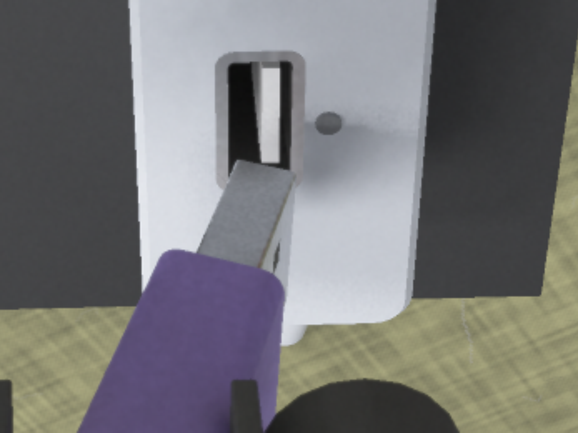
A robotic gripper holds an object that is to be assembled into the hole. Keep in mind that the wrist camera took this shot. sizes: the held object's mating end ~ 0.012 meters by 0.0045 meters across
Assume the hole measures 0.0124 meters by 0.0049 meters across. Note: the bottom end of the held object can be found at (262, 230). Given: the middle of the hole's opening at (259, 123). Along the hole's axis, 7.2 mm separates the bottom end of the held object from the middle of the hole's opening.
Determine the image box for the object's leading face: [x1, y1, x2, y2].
[229, 156, 297, 301]

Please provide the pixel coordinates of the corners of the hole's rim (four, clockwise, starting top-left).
(227, 62), (292, 60), (290, 182), (228, 183)

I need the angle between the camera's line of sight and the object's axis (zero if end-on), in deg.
40

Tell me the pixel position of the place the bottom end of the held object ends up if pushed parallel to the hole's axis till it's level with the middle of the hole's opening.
(255, 160)

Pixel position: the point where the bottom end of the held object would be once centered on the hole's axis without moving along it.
(267, 192)

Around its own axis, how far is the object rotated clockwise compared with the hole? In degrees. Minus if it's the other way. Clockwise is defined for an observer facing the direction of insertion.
2

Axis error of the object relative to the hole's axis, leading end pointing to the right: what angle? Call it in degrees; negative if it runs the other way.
18

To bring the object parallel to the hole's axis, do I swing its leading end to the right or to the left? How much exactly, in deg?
18 degrees left

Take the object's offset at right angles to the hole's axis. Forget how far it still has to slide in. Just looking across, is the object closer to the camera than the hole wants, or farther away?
farther away

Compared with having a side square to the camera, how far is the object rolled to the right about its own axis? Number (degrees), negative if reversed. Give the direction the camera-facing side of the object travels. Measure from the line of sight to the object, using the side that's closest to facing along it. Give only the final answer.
-14

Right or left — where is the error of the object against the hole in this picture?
Left

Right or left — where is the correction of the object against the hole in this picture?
Right

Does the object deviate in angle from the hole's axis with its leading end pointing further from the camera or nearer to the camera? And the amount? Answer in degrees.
10 degrees further

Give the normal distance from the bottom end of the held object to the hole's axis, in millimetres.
4
